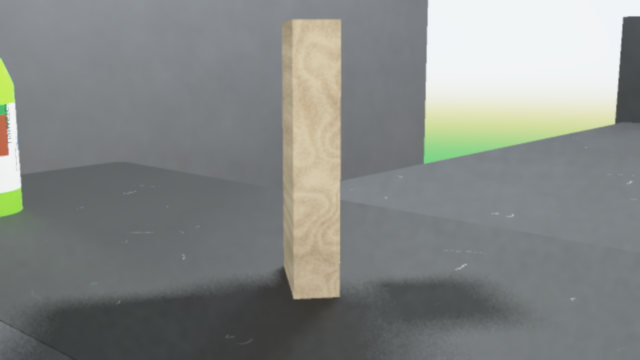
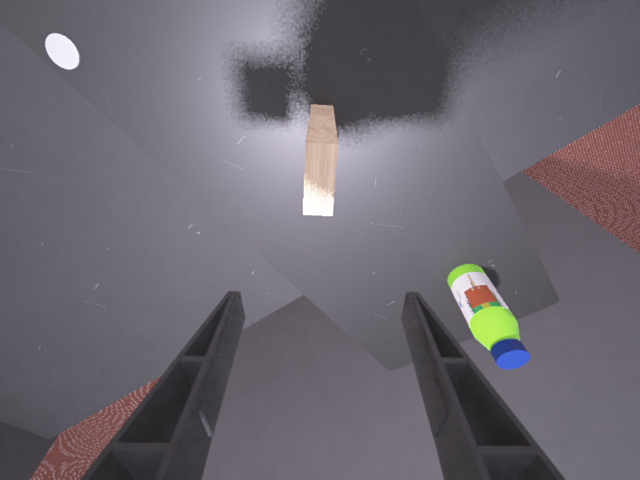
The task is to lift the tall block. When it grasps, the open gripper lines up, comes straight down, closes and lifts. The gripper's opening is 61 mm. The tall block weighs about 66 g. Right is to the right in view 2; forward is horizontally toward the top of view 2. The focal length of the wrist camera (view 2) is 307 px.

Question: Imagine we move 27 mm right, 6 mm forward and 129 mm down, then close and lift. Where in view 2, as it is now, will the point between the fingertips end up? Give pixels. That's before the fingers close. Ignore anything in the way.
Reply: (360, 166)

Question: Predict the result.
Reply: A finger hits the tall block on the way in.

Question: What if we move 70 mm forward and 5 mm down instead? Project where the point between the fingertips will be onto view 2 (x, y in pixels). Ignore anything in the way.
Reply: (324, 105)
